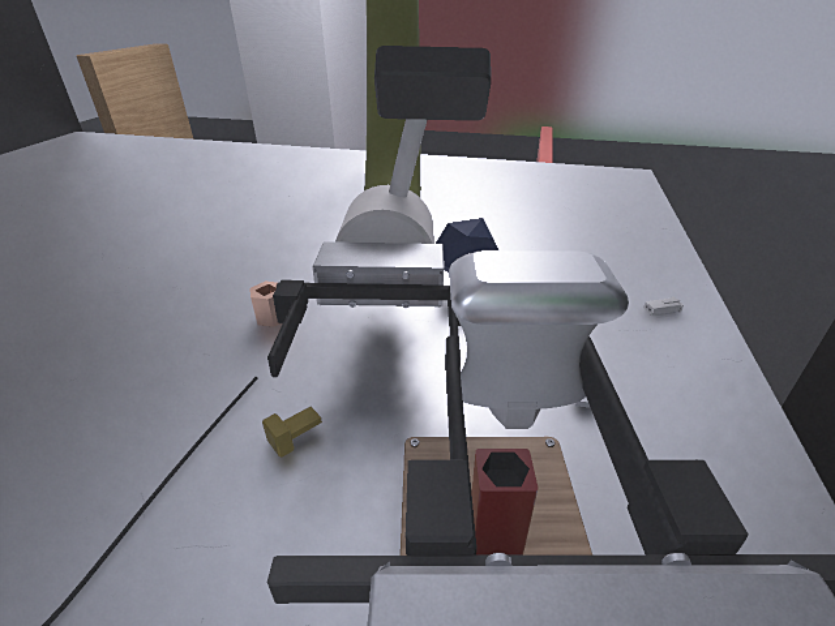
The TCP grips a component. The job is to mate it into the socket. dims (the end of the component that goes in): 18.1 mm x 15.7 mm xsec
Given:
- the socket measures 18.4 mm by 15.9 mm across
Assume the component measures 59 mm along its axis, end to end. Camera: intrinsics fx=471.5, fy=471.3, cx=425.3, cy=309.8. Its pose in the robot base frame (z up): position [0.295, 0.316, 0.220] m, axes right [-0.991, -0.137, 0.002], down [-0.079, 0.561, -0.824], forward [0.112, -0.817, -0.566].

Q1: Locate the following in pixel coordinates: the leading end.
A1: (514, 414)
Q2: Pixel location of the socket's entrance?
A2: (505, 468)
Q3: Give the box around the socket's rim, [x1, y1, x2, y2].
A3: [482, 451, 528, 487]
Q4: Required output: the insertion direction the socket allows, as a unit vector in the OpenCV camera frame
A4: [0.00, 0.82, 0.57]
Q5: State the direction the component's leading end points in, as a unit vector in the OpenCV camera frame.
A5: [0.00, 0.82, 0.57]
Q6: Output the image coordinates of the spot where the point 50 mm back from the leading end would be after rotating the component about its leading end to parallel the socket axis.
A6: (533, 292)
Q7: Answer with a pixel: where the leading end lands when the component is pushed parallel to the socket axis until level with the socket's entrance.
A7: (505, 468)
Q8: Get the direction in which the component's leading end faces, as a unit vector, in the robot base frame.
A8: [0.00, 0.00, -1.00]
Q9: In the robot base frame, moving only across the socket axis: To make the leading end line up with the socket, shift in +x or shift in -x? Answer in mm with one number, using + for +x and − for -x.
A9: 0.0
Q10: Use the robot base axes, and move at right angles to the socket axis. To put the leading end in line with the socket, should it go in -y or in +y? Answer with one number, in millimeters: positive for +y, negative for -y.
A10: 0.0
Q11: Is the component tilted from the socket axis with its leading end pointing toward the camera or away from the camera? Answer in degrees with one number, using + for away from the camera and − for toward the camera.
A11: 0
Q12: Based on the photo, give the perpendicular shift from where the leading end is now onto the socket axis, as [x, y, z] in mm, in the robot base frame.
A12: [0.0, 0.0, 0.0]
